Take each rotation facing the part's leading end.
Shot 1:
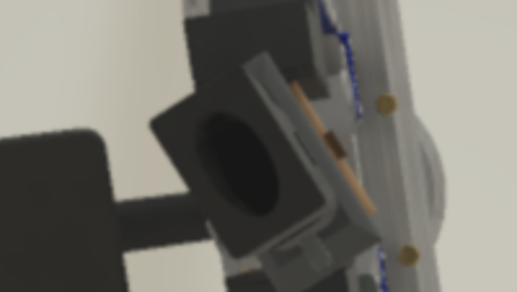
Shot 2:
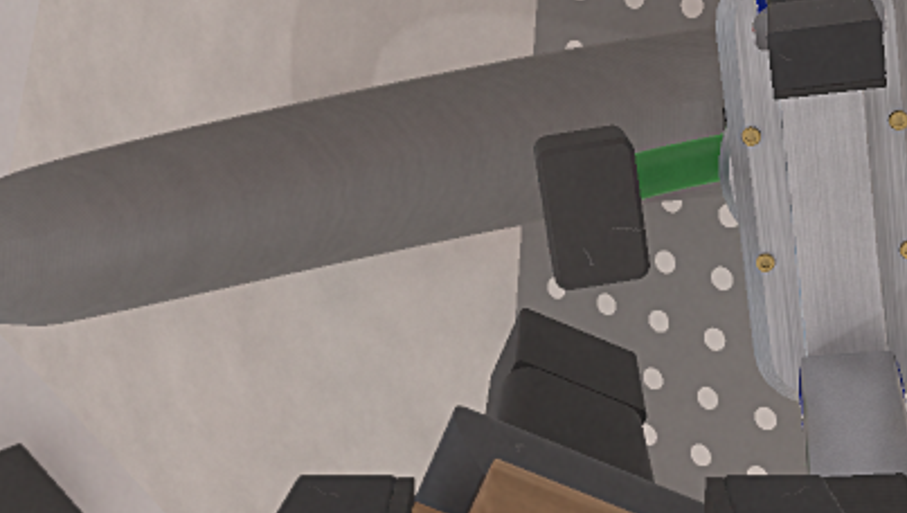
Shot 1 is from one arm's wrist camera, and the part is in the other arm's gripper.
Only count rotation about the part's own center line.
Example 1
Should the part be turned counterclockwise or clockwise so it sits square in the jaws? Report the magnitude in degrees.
24° clockwise

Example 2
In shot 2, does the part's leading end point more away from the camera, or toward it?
away
